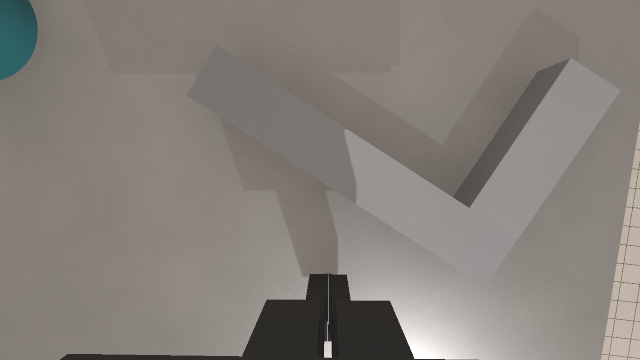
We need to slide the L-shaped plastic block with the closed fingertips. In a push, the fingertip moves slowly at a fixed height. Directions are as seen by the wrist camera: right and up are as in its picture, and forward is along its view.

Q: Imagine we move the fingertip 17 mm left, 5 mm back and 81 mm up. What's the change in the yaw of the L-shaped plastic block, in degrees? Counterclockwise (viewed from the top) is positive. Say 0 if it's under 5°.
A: -20

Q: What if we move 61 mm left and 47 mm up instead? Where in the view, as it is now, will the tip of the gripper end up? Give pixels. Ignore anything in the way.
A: (180, 178)

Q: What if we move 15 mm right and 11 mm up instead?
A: (365, 267)
